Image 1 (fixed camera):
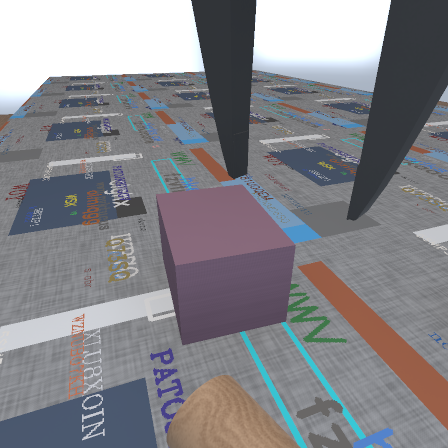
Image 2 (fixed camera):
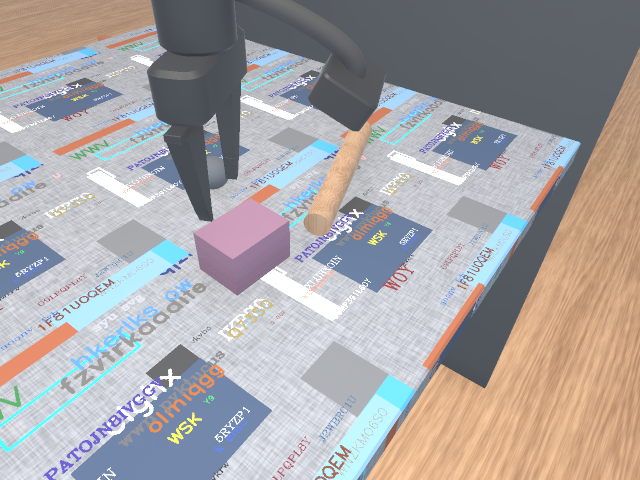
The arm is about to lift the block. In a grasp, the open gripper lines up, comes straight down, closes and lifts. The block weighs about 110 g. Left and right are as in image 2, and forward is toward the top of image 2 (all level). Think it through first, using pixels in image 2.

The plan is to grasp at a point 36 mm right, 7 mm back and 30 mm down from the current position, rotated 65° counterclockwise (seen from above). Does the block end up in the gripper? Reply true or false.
Open fingertips: [238, 218] and [289, 244]
Their height above the table: 20 mm
Way in: clear.
The fingers overlap it by 21 mm from their tips.
Width at the pads: 47 mm
Once gripped, the pads press on it head-on.
Weight: about 110 g
Center of mass: [244, 245], 24 mm horizontally from the middle of where it's gripped
The pads can hold that.
Answer: true
